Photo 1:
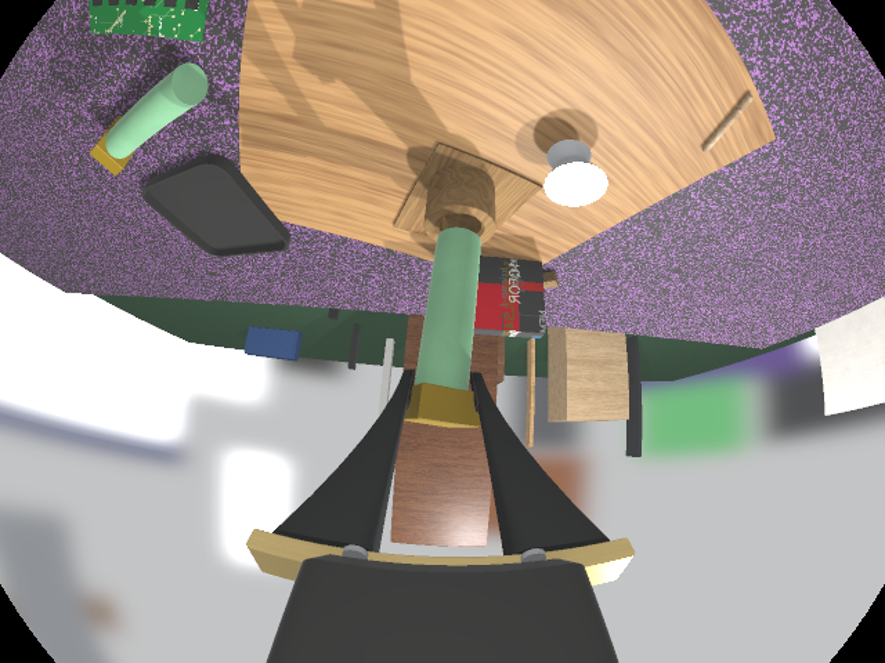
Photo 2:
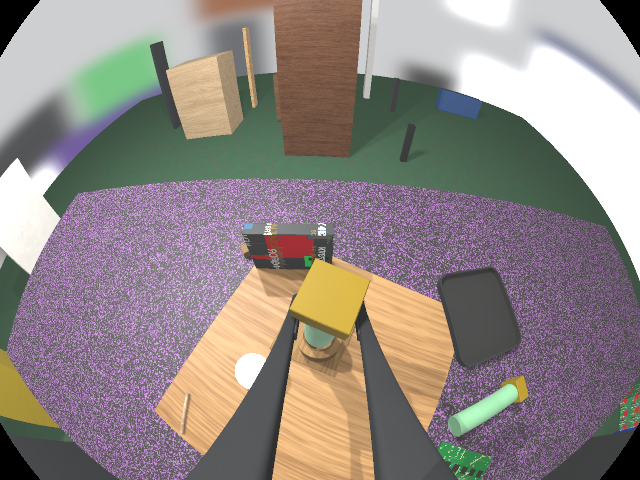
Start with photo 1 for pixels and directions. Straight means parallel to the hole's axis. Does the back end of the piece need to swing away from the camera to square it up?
Yes
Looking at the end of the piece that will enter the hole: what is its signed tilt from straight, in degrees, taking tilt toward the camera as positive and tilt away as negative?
-3°
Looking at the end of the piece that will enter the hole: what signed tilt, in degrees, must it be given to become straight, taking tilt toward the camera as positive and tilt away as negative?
3°
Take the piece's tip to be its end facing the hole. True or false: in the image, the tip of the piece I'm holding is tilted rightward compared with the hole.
True
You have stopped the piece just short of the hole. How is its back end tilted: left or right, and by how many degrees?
Left, 3°
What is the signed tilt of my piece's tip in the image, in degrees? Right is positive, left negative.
3°
